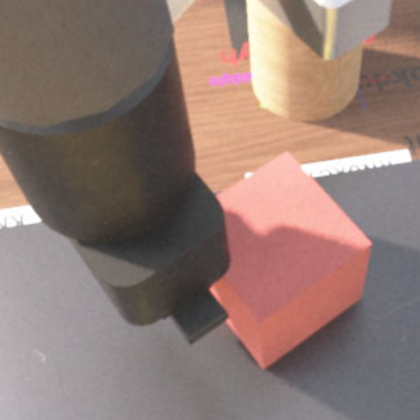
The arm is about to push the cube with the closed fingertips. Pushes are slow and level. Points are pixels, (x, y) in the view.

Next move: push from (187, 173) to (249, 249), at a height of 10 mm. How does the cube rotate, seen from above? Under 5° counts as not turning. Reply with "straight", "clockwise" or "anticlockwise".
straight
